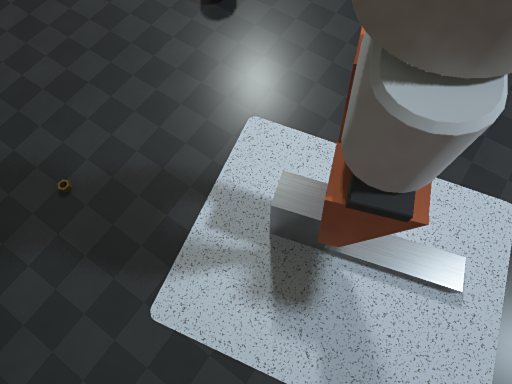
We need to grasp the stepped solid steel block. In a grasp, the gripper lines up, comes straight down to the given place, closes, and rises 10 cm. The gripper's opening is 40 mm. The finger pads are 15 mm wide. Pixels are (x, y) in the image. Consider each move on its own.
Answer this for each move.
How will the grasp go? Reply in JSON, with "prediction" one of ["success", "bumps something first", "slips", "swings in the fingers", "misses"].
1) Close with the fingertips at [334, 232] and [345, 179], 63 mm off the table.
{"prediction": "success"}
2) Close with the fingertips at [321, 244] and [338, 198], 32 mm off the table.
{"prediction": "success"}
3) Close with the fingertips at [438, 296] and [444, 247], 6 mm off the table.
{"prediction": "swings in the fingers"}
